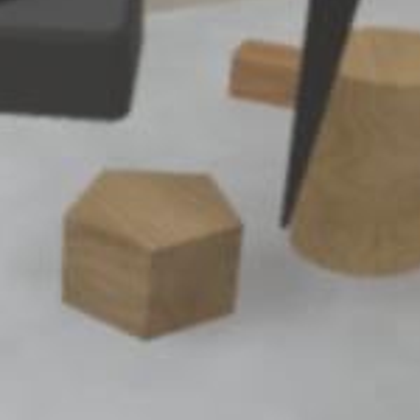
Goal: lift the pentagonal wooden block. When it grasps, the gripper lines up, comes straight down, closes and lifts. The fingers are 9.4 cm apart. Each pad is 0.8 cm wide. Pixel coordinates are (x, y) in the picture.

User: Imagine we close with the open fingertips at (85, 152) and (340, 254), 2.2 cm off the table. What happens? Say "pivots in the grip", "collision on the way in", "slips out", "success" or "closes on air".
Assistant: slips out
